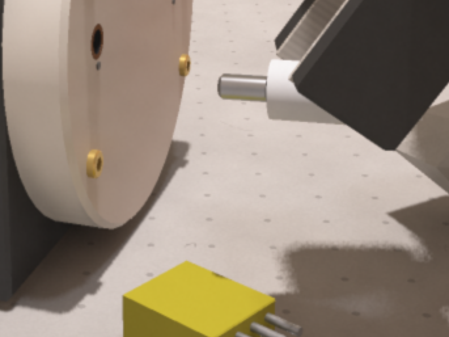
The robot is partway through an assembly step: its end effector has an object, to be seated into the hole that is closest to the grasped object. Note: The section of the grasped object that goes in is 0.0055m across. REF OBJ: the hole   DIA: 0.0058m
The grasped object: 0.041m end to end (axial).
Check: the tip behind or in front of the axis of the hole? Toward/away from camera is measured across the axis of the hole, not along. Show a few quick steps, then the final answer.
Tip at x=219, y=86, hole at x=97, y=41
Gap along the axis ≈ 30.7 mm
Pushed straight in, it lands at x=83, y=72
Its miss has a component of 10.7 px toward the viewer
Scale that way ≈ 1.48 px/mm
Offset = 10.7 / 1.48 = 7.2 mm
Final answer: in front
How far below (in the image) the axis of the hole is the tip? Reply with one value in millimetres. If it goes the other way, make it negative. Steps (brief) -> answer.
Tip at x=219, y=86, hole at x=97, y=41
Gap along the axis ≈ 30.7 mm
Pushed straight in, it lands at x=83, y=72
Its miss has a component of 32.1 px toward the bottom of the picture
Scale that way ≈ 4.45 px/mm
Offset = 32.1 / 4.45 = 7.2 mm
Final answer: 7.2
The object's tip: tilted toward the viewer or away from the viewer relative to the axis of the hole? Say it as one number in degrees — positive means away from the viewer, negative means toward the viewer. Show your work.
If it were straight, the object would be seen about 77° from end-on
It's seen about 78° from end-on
Its rear end leans 78 - 77 = 1° away from the viewer, so its tip points toward the viewer
Final answer: -1
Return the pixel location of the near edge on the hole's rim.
x=93, y=41
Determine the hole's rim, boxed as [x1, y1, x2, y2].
[92, 29, 101, 54]
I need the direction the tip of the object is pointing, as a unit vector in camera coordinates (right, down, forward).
[-0.94, -0.03, 0.34]
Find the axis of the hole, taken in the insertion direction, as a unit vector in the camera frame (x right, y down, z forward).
[-0.93, -0.06, 0.36]
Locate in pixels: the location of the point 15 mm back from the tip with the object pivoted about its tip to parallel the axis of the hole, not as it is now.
x=290, y=93
